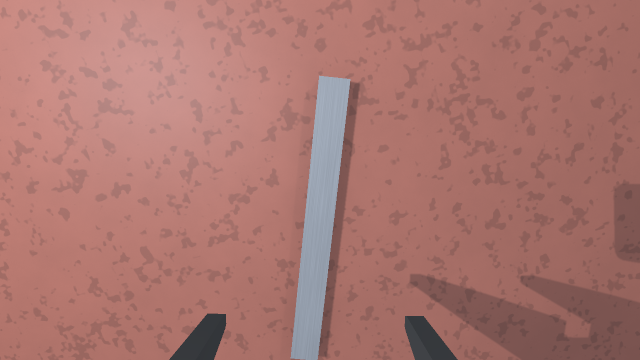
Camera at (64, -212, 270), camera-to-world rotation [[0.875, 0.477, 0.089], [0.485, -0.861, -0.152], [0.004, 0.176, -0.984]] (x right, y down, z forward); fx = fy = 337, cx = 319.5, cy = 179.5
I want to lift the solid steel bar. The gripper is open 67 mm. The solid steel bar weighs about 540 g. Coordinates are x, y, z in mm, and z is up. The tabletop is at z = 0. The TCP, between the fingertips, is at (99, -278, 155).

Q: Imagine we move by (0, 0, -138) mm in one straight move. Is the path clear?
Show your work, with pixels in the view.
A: Path of the gripper's tip: (315, 319) to (317, 216)
Height above the table: 155 mm to 17 mm
Nothing is in the way.
Answer: Yes

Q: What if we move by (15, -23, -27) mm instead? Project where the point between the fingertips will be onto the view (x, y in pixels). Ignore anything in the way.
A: (320, 340)

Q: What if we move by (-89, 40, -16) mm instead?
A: (160, 107)

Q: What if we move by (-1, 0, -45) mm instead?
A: (315, 267)

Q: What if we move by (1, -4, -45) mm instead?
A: (315, 275)

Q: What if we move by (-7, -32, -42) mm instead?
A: (273, 316)

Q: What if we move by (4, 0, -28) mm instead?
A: (324, 288)
